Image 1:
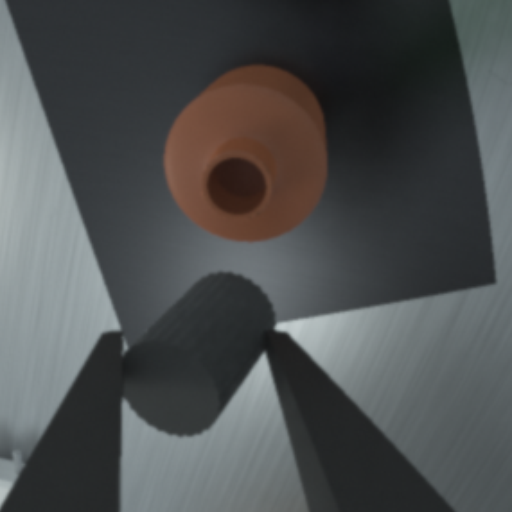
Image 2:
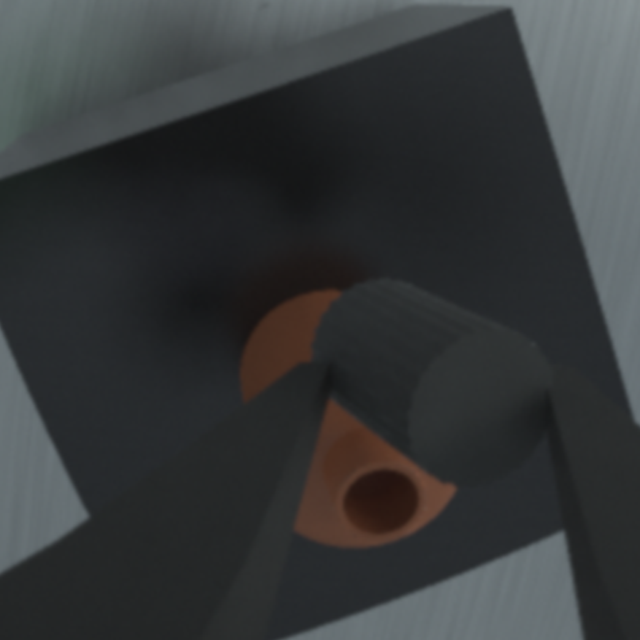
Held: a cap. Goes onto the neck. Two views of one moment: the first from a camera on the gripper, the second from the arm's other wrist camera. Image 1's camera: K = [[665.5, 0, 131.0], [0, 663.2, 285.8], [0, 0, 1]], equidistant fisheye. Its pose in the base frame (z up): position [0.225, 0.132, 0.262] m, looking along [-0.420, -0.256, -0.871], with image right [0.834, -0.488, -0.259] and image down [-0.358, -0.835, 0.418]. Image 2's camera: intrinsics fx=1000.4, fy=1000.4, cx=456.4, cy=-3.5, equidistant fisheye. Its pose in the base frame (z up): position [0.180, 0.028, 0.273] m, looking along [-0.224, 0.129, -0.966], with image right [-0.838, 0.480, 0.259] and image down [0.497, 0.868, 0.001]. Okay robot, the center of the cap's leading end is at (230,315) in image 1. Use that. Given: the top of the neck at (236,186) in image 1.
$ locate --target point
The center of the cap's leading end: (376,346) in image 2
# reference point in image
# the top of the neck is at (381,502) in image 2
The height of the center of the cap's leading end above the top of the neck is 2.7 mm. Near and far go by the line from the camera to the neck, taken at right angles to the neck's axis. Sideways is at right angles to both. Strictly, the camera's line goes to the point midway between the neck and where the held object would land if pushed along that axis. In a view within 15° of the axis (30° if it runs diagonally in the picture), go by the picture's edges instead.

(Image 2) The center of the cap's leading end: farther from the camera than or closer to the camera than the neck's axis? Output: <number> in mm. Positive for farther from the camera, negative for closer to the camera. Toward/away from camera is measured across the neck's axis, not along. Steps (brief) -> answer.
Image 2: leading end at (376,346), neck at (381,502)
Image 1: leading end at (230,315), neck at (236,186)
Let g be the gap along the axis, d the offset away from image 2's camera, and s the offset to the right in image 2
s ≈ 9.0 mm
In image 2 it looks -20.6 mm out along the axis: 0.51 g + 0.86 d - 0.05 s = -20.6
In image 1 it looks 24.7 mm out along the axis: 0.3 g - 0.73 d + 0.61 s = 24.7
Solving: g = 2.9 mm, d = -25.1 mm
Answer: -25.1
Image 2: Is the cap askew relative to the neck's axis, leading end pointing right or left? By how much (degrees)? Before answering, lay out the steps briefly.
Leading end at (376,346)
20 mm back along its center line: (447,388)
If it were straight, that would be at (407,400)
The difference has a component of 41.5 px right
At about 8.23 px/mm, that's 41.5 / 8.23 = 5.0 mm
Its tail end leans asin(5.0 / 20) = 14° that way, so its leading end points left
Answer: 14° left
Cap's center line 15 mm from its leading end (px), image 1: (200,351)
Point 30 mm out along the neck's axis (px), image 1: (213,242)
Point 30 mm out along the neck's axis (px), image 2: (428,611)
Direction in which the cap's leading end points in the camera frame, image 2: [-0.50, 0.04, 0.87]
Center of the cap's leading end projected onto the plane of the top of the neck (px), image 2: (373,340)
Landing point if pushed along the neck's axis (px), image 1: (232,309)
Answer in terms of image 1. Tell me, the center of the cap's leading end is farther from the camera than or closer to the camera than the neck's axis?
Farther
